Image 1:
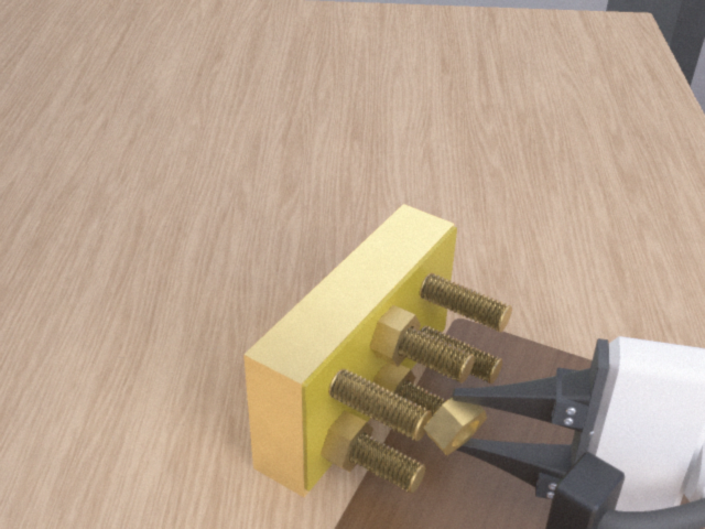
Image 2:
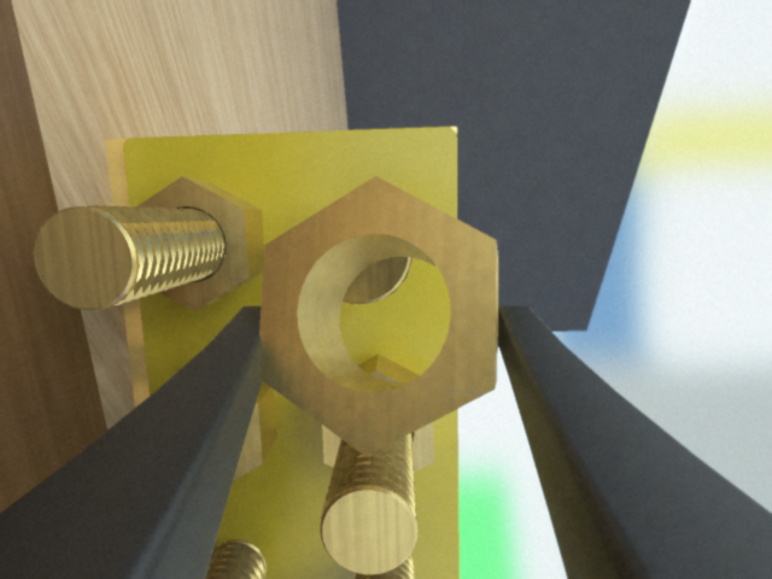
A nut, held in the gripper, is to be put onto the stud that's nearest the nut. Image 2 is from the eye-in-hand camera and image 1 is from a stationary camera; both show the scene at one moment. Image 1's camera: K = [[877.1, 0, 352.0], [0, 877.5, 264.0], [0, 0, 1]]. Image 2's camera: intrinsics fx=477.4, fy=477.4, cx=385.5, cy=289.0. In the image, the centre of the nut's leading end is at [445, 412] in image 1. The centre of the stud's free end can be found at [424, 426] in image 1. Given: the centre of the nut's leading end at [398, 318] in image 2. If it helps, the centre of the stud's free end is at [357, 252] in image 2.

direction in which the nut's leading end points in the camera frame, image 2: [0.24, 0.11, 0.96]
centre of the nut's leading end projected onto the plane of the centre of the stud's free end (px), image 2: [398, 309]
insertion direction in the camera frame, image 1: [-0.84, -0.36, 0.41]
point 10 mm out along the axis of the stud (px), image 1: [439, 433]
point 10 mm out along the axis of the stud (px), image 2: [352, 256]

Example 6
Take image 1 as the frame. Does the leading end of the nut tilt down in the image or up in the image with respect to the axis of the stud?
up

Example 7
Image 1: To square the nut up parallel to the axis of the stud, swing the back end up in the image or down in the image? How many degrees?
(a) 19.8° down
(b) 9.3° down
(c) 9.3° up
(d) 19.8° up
d
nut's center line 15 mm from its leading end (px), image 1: [463, 430]
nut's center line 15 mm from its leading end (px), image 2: [374, 312]

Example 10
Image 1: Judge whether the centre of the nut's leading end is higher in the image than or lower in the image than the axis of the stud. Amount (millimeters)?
higher, 12.8 mm

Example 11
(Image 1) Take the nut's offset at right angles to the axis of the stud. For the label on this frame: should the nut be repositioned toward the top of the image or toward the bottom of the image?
Bottom

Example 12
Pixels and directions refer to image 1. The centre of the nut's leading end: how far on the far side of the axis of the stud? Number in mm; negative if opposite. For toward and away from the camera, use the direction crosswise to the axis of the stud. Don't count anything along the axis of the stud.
1.1

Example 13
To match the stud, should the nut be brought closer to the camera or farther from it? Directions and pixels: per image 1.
Closer
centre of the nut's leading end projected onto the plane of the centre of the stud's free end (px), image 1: [433, 406]
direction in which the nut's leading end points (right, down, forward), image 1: [-0.64, -0.64, 0.43]
